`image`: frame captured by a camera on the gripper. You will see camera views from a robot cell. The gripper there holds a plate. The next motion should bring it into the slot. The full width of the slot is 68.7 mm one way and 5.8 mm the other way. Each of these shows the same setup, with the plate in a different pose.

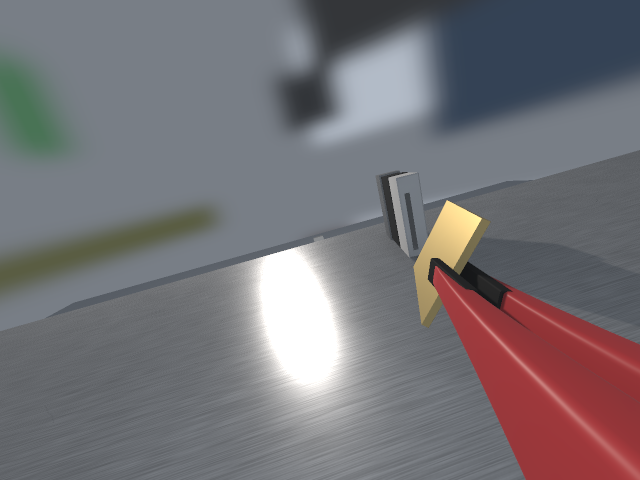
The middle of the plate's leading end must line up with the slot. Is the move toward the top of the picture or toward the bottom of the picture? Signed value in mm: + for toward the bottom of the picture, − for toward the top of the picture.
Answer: -0.3

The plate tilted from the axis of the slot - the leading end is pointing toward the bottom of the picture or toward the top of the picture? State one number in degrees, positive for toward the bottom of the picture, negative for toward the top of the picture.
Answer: 0
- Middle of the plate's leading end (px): (431, 235)
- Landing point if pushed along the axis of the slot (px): (411, 222)

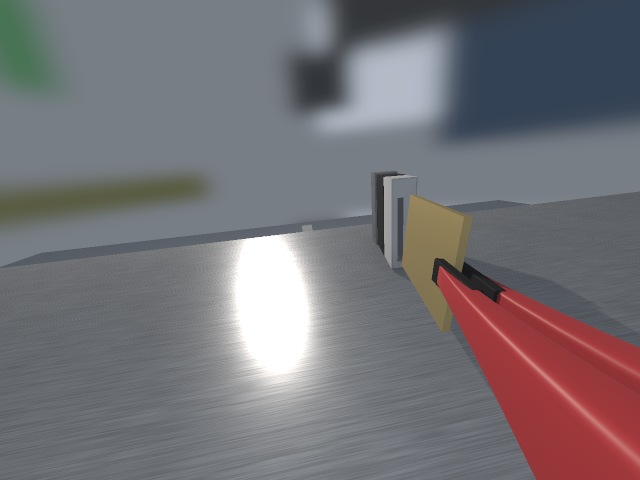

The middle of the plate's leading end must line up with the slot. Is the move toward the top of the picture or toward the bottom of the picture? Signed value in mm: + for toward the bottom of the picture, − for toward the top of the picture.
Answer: +7.2

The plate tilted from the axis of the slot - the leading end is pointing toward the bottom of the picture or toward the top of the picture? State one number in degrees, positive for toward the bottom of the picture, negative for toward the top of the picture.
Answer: 0
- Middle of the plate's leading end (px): (408, 231)
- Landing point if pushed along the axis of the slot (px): (400, 224)

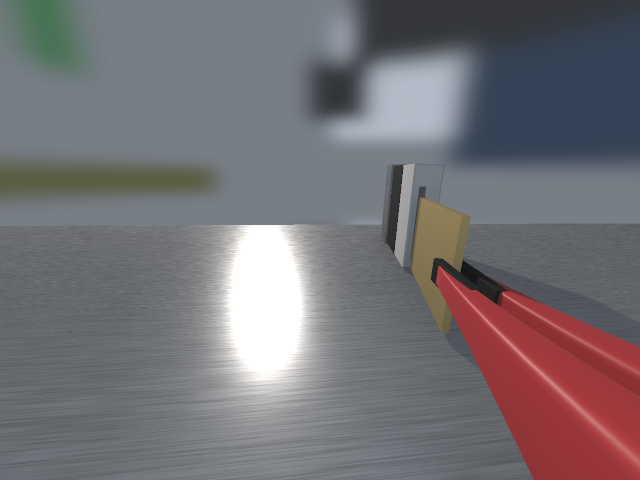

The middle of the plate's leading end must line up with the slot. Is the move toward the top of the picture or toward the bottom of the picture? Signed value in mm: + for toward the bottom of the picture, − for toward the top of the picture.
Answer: -8.3

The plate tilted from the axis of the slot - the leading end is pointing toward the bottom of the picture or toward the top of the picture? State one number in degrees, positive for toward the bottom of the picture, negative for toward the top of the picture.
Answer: 0
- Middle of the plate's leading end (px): (416, 233)
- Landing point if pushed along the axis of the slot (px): (416, 233)

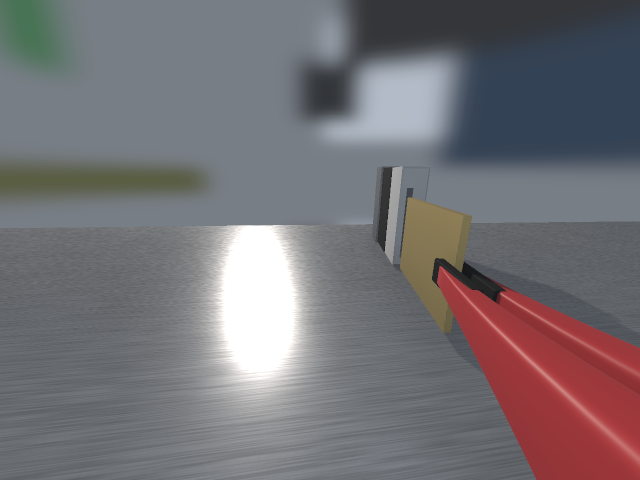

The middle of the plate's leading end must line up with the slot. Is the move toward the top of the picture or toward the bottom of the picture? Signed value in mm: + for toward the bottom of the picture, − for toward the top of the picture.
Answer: -6.8

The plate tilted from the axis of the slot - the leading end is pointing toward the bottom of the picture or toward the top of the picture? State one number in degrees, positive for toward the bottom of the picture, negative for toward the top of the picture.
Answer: 0
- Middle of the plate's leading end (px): (405, 234)
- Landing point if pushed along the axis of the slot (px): (402, 230)

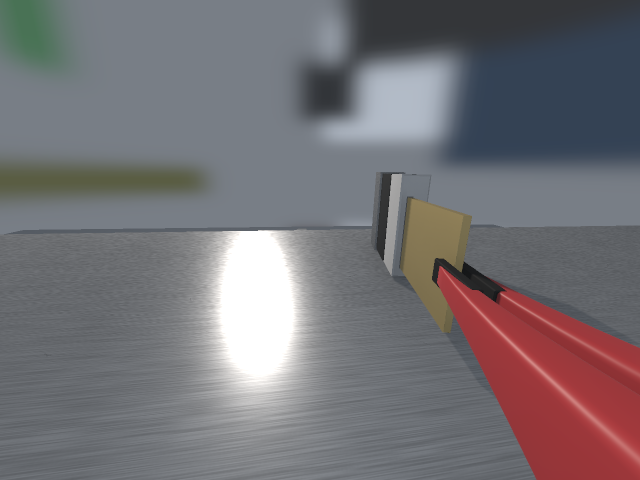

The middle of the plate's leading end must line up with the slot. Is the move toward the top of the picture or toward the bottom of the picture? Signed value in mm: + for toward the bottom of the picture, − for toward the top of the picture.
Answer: 0.0

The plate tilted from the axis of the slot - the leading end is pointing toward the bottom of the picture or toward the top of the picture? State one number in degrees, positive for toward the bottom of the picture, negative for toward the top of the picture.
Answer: 0
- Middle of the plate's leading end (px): (405, 234)
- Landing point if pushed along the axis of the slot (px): (405, 234)

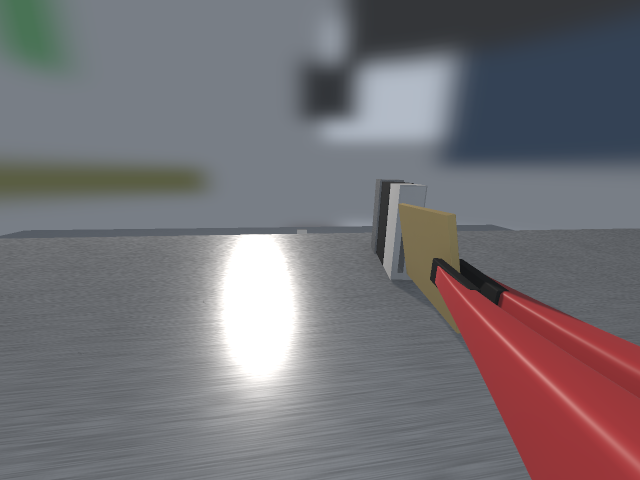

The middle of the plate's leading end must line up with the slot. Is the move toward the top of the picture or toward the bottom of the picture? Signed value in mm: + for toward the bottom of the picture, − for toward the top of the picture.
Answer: +4.8

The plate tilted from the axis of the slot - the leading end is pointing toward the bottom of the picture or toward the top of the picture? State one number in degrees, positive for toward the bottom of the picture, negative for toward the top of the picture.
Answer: +3
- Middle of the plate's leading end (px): (404, 239)
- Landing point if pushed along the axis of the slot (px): (401, 235)

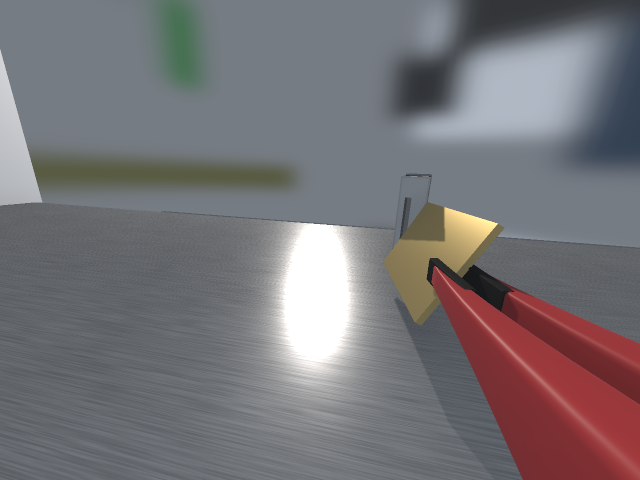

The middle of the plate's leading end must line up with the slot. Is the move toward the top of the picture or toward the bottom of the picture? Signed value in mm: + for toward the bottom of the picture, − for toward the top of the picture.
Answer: +1.7

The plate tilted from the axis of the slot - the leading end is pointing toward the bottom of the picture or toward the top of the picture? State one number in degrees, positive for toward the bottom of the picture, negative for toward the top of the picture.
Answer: 0
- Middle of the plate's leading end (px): (406, 234)
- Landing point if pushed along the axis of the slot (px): (406, 232)

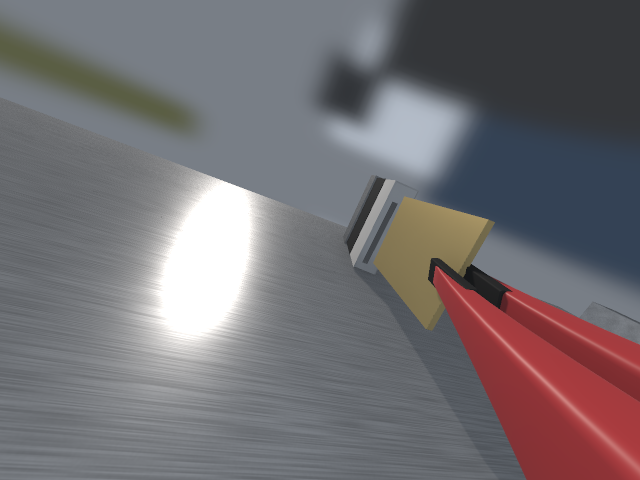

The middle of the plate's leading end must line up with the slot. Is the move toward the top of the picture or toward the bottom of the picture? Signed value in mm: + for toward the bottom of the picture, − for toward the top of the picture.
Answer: +7.6

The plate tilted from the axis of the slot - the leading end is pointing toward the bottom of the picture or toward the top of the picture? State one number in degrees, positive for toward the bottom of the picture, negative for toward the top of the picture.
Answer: -1
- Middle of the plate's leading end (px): (390, 231)
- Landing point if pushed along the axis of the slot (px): (385, 226)
